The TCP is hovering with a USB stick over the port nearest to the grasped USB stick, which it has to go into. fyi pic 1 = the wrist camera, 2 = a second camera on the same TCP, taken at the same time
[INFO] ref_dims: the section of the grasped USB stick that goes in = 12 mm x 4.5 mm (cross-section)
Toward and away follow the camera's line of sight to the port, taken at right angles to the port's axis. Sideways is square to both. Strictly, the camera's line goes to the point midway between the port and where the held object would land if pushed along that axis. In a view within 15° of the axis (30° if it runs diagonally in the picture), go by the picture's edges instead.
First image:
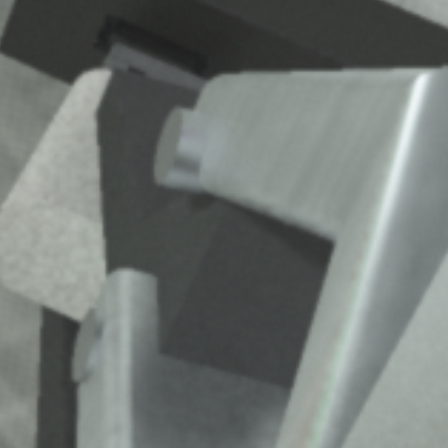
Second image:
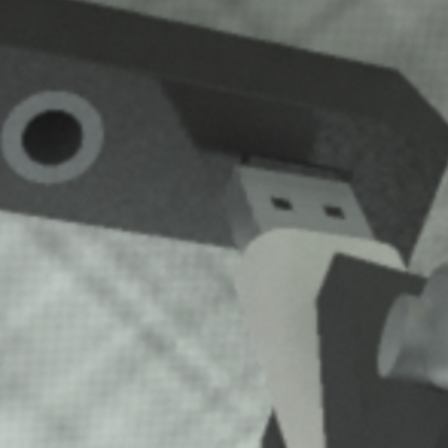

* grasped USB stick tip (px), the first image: (161, 82)
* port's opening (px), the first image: (151, 53)
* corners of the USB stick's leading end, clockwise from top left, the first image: (115, 41), (222, 86), (206, 122), (101, 77)
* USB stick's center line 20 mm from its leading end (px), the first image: (128, 159)
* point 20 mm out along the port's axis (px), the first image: (106, 149)
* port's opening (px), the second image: (292, 181)
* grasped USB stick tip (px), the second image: (285, 191)
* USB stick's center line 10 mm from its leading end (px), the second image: (311, 255)
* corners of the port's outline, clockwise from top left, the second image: (243, 149), (355, 171), (339, 212), (228, 192)
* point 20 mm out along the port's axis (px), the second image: (359, 284)
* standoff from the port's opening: 4 mm
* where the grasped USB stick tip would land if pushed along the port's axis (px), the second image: (274, 174)
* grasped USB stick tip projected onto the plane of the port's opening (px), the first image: (168, 64)
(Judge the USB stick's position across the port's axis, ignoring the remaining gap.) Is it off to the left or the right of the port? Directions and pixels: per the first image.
right
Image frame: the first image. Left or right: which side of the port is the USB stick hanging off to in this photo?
right
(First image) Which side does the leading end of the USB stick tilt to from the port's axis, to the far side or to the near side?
far side
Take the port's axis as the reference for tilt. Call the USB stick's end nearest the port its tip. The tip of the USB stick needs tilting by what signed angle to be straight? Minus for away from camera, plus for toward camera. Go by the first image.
+9°
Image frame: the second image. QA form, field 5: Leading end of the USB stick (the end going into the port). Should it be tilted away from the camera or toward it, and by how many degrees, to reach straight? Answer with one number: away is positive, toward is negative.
6°
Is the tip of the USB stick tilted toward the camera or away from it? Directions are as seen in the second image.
toward
